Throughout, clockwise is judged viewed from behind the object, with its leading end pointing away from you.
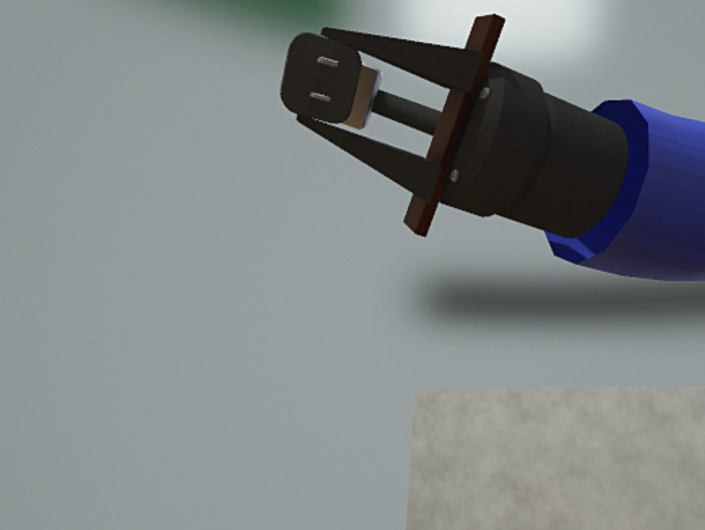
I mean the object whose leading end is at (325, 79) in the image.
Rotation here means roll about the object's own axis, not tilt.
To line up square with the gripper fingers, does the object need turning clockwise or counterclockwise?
Counterclockwise
